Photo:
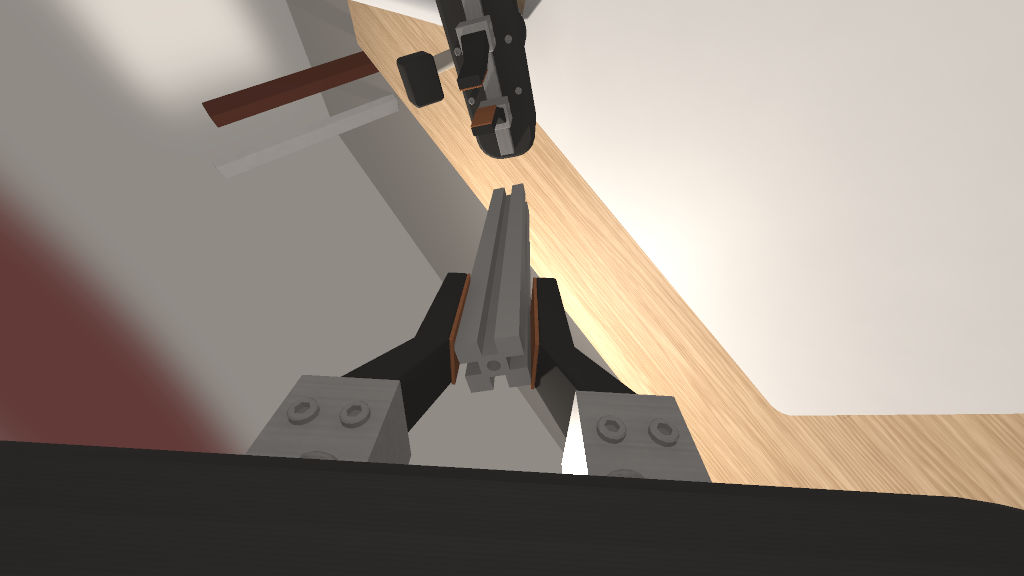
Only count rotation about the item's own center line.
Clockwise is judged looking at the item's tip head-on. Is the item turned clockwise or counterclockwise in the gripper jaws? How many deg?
15.3° clockwise

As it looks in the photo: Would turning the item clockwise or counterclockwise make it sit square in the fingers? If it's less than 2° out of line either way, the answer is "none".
clockwise
